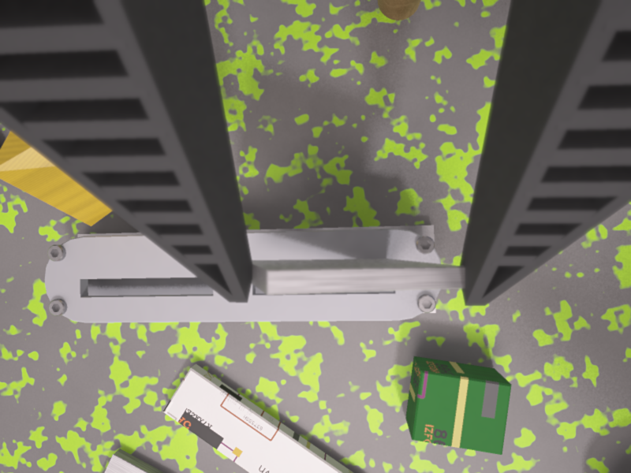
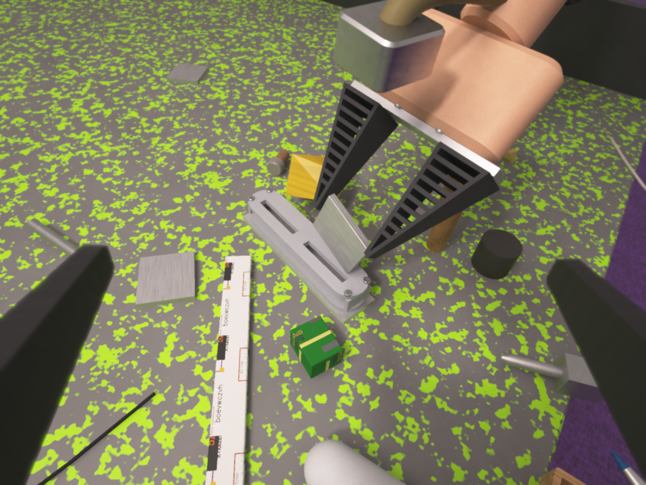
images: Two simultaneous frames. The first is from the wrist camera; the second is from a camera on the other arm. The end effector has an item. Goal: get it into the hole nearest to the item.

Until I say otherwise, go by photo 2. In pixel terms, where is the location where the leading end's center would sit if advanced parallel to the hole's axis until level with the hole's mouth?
(330, 256)

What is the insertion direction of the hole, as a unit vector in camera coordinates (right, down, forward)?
[-0.06, 0.68, 0.73]

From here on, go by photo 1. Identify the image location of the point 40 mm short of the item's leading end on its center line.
(370, 279)

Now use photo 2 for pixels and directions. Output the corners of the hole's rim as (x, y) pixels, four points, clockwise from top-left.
(302, 244), (308, 240), (348, 278), (342, 282)

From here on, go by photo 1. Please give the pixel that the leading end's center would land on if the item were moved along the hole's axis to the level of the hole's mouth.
(321, 265)

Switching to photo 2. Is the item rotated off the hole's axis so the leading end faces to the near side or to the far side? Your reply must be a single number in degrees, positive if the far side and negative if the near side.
15

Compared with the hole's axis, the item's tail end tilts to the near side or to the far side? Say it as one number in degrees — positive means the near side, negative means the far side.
15

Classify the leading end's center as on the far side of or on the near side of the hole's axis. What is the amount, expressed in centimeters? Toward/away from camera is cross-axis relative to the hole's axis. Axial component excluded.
Far side, 0.47 cm

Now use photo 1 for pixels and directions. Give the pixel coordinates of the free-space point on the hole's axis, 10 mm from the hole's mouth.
(320, 288)

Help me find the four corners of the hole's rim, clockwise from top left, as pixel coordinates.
(252, 276), (394, 274), (395, 293), (252, 295)

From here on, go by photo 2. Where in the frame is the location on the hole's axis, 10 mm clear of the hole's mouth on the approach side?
(325, 251)

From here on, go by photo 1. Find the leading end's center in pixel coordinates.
(318, 267)

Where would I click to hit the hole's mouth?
(322, 284)

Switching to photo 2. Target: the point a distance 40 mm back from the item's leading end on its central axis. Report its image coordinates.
(350, 222)

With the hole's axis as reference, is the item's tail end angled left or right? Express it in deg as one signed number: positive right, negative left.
14

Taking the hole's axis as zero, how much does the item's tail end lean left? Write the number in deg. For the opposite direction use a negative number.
-14

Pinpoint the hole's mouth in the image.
(324, 260)

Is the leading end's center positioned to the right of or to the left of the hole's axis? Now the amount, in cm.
Right, 0.42 cm

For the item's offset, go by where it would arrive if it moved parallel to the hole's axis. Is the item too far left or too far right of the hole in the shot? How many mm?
Right, 4.2 mm

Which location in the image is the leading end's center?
(332, 247)

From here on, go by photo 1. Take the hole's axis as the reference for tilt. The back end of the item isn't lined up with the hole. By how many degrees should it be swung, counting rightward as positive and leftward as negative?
-21°

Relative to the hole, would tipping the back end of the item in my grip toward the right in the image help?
No
